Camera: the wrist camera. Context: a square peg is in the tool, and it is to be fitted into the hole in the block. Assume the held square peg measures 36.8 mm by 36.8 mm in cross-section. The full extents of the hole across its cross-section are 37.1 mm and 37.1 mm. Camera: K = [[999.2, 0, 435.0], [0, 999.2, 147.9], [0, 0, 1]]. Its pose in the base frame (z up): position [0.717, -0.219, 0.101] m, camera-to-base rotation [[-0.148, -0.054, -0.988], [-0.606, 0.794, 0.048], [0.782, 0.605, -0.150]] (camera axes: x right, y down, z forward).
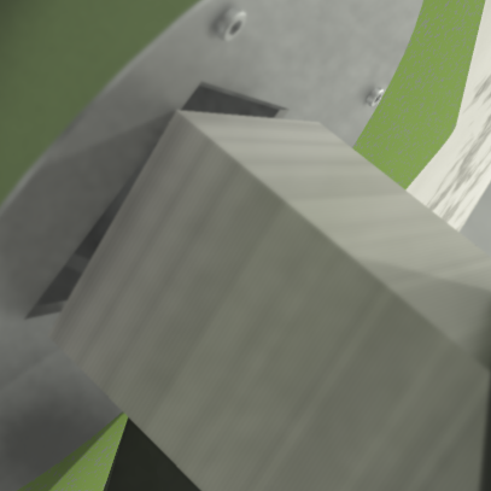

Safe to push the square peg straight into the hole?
No. Swing the square peg's tail end 10 degrees farther from the camera, pivoting on its tip. Roll it 10 degrees clockwise, as seen from its tail end. Then slide it straight in.
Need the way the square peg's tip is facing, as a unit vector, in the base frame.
[-0.18, 0.02, -0.98]
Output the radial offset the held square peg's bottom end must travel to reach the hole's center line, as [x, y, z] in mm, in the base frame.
[0.1, 0.0, 0.0]
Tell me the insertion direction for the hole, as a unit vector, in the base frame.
[0.00, 0.00, -1.00]
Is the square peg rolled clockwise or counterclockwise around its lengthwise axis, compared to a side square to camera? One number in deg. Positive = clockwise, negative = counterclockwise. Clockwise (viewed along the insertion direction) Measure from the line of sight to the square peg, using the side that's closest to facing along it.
-25
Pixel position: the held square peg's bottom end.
x=195, y=219
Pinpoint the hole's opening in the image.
x=173, y=201
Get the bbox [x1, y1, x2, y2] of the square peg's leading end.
[47, 110, 319, 335]
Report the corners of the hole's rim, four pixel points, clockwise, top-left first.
x=199, y=88, x=284, y=113, x=152, y=288, x=32, y=312
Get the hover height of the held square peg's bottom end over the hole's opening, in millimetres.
4.3 mm
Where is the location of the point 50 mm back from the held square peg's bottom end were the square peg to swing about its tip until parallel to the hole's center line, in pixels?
x=459, y=437
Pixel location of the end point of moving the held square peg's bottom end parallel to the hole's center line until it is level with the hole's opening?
x=173, y=201
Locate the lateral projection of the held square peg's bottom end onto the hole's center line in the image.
x=194, y=219
